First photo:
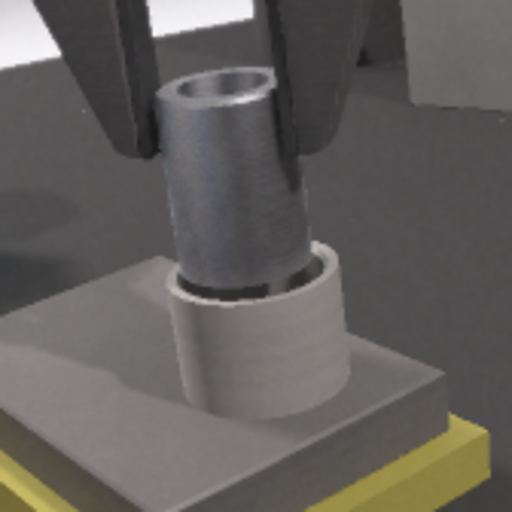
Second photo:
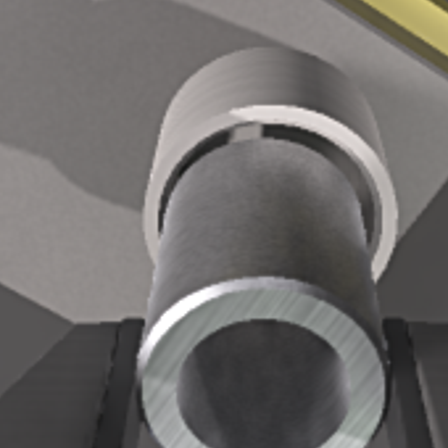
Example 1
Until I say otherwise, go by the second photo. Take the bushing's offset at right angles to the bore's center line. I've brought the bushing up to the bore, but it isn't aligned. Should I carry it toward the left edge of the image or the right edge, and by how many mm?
The right edge, 0.7 mm

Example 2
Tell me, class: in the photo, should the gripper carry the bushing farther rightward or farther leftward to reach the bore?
It should carry it farther rightward.

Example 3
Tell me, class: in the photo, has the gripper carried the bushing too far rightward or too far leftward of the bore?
It has carried it too far leftward.
